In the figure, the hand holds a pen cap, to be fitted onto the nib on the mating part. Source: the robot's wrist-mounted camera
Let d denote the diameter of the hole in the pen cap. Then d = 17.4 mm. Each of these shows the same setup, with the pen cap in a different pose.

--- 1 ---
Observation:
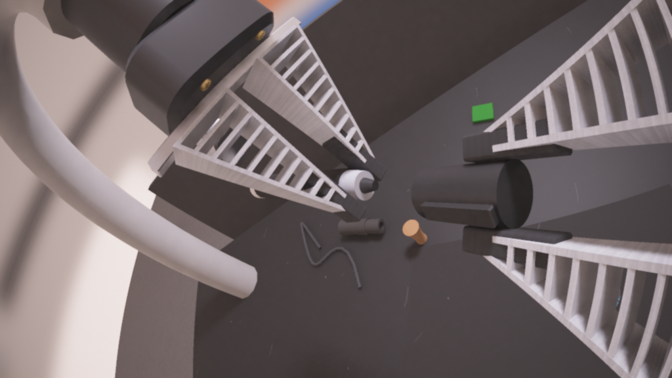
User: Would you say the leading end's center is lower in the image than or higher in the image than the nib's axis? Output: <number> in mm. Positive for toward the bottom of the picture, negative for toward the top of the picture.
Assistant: 3.3

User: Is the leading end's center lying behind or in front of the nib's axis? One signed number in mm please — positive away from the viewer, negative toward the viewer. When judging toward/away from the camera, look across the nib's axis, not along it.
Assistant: -0.1

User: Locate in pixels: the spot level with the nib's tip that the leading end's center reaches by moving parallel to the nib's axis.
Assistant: [375, 192]

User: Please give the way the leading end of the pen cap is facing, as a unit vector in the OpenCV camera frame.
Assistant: [-0.35, 0.01, 0.94]

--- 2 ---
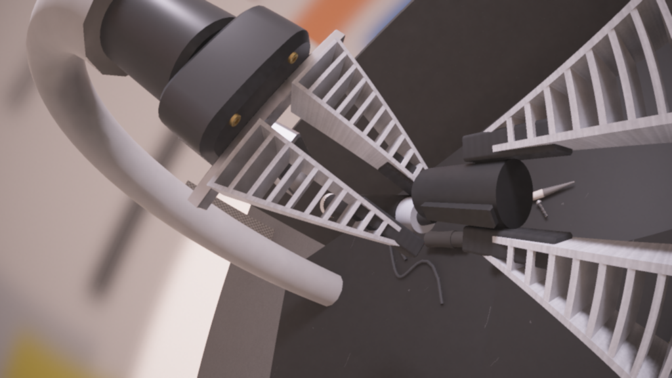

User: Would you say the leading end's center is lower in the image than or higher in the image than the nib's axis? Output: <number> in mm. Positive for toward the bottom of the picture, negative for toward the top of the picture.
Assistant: -9.4

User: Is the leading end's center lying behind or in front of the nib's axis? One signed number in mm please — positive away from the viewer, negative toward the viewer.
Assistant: -2.7

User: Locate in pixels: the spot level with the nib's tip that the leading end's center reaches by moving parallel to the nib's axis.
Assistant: [430, 193]

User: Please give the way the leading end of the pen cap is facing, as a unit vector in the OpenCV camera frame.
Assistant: [-0.34, 0.01, 0.94]

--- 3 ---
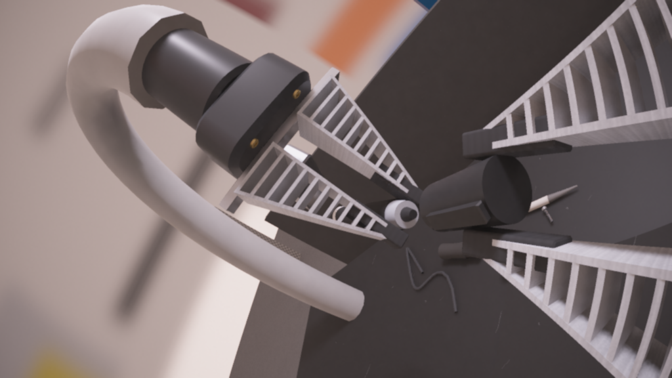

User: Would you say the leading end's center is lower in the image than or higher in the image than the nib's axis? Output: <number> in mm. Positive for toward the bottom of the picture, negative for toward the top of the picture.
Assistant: -2.5

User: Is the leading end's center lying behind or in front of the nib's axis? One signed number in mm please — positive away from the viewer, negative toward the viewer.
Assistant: -3.0

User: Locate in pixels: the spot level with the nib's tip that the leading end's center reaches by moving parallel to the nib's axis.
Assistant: [407, 209]

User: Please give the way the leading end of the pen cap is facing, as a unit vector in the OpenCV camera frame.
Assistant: [-0.15, 0.18, 0.97]

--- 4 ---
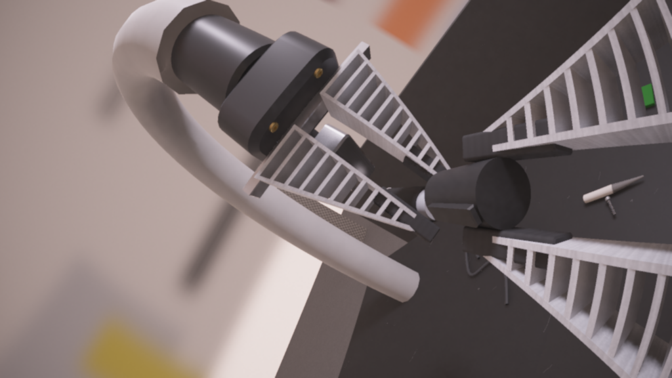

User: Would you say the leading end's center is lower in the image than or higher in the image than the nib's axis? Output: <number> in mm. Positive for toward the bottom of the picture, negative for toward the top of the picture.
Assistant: -4.3

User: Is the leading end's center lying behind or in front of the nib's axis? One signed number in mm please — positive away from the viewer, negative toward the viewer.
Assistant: -2.5

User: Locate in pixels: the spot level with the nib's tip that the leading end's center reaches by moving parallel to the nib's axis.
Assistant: [440, 195]

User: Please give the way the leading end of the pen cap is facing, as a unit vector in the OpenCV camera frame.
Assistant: [-0.04, 0.04, 1.00]

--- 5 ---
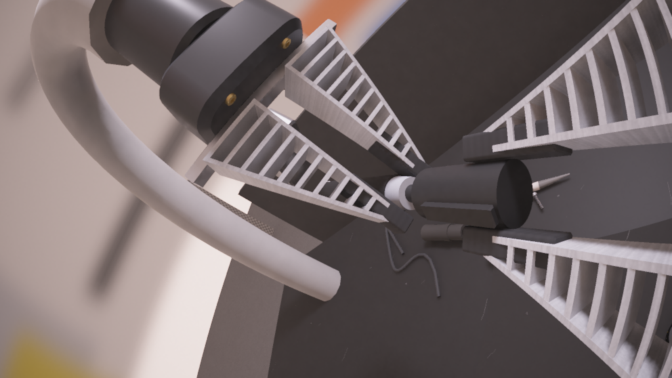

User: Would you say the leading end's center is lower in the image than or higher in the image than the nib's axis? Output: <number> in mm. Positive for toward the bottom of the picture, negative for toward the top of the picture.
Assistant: 0.0

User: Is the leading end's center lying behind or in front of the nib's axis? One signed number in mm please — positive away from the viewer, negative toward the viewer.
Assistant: 0.0

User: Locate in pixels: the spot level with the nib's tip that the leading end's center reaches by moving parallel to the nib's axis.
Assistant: [421, 193]

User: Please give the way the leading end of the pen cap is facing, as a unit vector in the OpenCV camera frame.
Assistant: [-0.35, 0.01, 0.94]

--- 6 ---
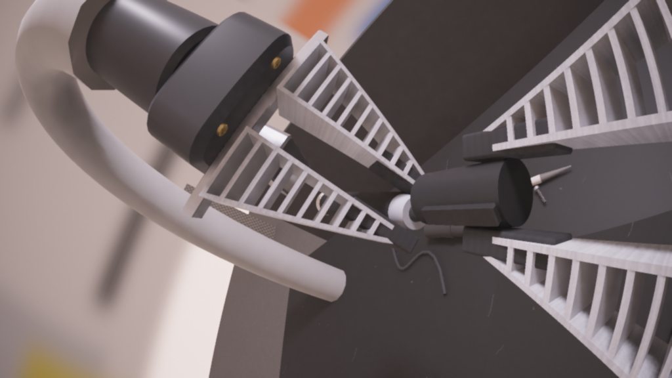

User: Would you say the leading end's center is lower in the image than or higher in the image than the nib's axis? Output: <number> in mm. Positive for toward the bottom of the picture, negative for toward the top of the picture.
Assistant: -6.1

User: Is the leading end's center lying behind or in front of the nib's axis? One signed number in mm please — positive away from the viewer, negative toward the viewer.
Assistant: -0.9

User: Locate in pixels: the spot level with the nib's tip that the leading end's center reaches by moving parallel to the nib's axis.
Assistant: [425, 198]

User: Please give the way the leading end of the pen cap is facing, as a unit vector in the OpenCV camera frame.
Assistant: [-0.37, 0.08, 0.93]

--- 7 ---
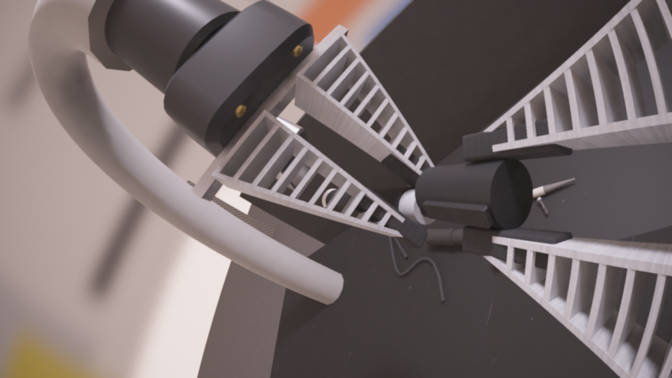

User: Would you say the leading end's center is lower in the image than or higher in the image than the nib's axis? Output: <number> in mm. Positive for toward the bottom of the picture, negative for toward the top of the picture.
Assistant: -6.6

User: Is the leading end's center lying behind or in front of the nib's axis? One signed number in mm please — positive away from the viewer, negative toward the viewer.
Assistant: -2.1

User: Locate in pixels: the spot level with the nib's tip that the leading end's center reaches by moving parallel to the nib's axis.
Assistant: [433, 192]

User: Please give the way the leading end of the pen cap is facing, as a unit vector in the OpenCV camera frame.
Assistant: [-0.26, -0.01, 0.97]

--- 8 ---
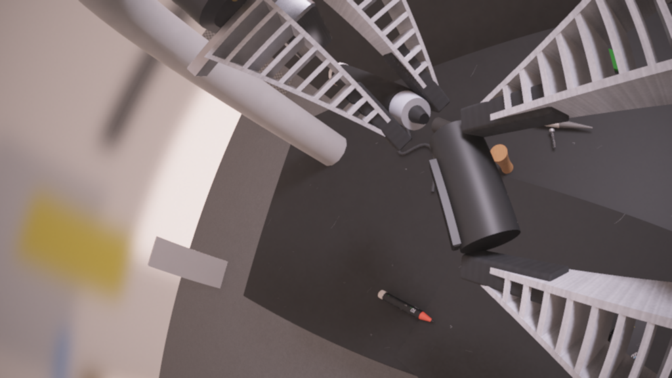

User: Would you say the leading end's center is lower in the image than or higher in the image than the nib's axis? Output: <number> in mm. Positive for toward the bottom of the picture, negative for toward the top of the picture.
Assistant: 0.2

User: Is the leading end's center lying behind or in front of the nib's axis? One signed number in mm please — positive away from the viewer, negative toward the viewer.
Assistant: 5.0

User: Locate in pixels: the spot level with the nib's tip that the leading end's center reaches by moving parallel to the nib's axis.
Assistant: [432, 124]

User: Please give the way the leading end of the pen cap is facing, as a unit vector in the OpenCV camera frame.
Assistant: [-0.10, -0.87, 0.49]
